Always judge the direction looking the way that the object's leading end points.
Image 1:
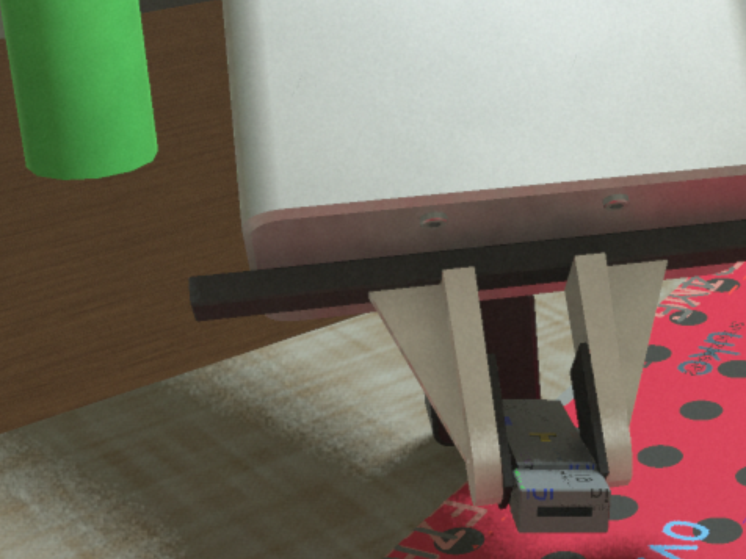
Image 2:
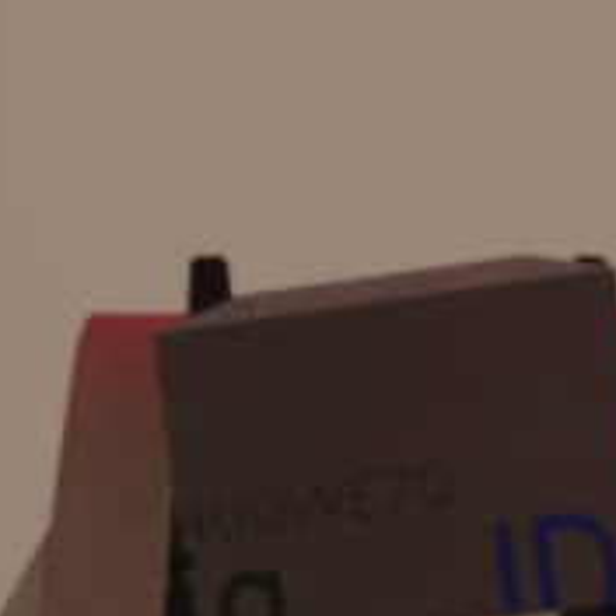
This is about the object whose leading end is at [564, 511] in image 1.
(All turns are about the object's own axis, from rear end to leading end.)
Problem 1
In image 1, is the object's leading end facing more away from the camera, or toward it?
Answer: toward
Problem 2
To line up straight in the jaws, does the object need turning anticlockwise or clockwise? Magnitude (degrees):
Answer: clockwise, 8°
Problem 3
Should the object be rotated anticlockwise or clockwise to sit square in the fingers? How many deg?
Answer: clockwise, 8°
